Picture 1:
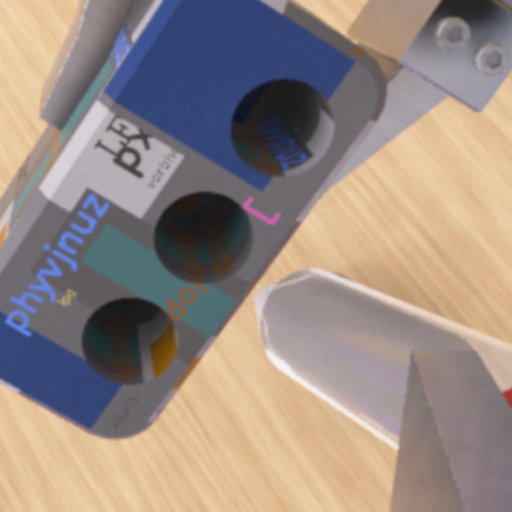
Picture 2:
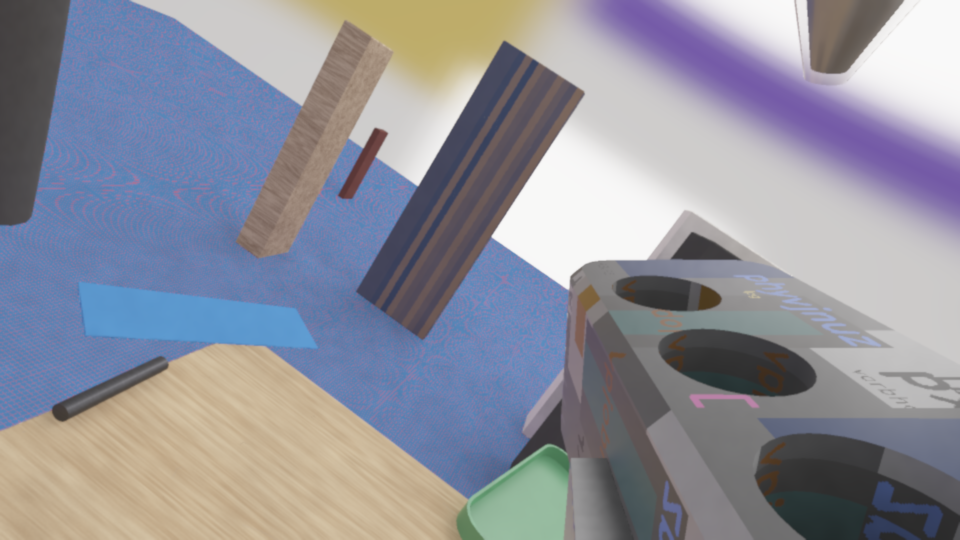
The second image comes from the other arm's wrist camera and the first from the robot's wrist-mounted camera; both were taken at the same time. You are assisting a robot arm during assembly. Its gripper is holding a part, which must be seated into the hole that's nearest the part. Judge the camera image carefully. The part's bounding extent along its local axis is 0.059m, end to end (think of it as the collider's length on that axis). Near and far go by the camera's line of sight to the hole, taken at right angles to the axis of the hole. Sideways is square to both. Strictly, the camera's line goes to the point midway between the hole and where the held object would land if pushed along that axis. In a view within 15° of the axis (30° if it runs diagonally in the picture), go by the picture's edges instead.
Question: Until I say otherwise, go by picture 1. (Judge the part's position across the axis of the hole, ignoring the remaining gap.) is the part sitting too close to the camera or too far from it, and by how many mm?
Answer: too close to the camera, 4 mm
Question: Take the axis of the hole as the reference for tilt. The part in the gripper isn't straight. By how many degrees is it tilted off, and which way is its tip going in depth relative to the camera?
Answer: 10°, tip away from the camera
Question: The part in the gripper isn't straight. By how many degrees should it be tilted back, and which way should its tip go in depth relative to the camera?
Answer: 10°, tip toward the camera
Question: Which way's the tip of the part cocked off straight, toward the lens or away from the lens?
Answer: Away
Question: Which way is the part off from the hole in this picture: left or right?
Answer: right
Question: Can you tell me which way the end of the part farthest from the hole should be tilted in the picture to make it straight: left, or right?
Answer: Left
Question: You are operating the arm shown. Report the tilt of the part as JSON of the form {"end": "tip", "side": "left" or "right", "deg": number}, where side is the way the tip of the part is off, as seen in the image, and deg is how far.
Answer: {"end": "tip", "side": "left", "deg": 19}
